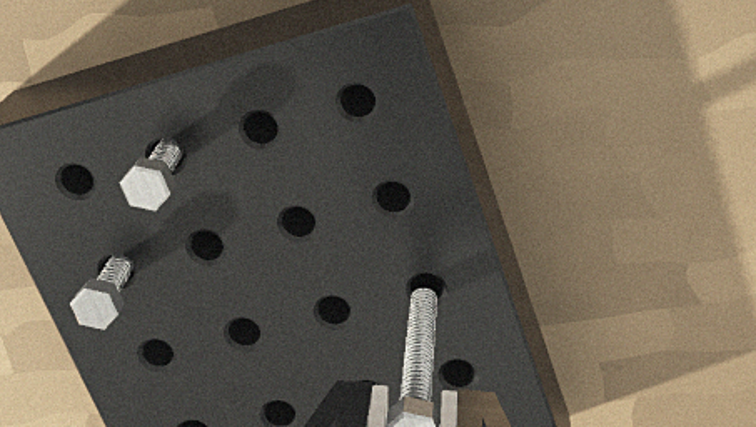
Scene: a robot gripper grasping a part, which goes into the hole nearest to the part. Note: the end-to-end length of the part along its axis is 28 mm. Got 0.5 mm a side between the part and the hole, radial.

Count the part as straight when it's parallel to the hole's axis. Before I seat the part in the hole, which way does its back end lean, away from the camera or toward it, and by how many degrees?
Away from the camera, by 3 degrees.
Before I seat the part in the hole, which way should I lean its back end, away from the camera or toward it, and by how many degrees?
Toward the camera, by 3 degrees.
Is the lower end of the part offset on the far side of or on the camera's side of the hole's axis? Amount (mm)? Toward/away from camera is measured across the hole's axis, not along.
far side, 0.3 mm
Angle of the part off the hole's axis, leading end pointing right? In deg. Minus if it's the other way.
0
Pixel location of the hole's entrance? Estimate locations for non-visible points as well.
(426, 289)
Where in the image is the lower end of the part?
(424, 298)
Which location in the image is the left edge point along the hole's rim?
(410, 288)
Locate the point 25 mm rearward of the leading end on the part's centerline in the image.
(413, 421)
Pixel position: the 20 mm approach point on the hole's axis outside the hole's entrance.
(419, 375)
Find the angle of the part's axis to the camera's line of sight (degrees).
37°
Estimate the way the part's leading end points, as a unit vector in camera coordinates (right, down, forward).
[0.09, -0.38, 0.92]
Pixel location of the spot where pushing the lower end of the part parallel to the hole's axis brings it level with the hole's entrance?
(424, 291)
